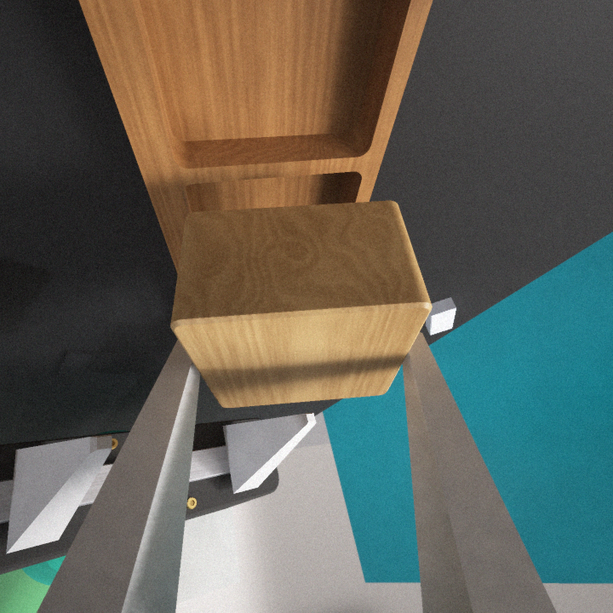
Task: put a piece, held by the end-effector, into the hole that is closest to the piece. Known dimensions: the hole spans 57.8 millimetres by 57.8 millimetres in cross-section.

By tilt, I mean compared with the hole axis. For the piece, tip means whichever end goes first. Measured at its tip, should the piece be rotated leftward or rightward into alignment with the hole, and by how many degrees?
Leftward, 8°
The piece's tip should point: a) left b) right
a
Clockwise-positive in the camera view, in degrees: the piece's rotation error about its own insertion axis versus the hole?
-5°
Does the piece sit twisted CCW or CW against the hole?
It sits twisted 5° CCW.
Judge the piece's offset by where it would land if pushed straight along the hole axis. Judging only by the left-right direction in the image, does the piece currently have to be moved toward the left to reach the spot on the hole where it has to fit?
Yes
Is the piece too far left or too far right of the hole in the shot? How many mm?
Right, 4.3 mm
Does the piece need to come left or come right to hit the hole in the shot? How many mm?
Left, 4.3 mm
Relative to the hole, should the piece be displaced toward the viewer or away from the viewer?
Away from the viewer
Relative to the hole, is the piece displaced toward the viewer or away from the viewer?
Toward the viewer
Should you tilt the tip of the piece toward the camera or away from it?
toward
